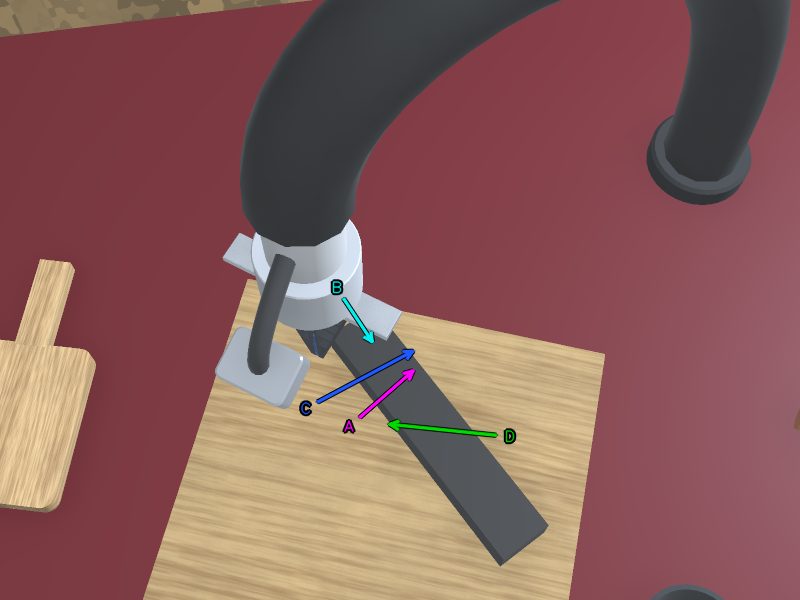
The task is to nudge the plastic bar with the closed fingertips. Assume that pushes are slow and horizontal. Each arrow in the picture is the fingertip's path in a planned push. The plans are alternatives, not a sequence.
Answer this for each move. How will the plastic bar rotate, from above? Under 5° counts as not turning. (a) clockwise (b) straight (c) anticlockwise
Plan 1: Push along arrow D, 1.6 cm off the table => b
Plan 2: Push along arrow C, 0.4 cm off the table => a
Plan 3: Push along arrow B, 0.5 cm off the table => b
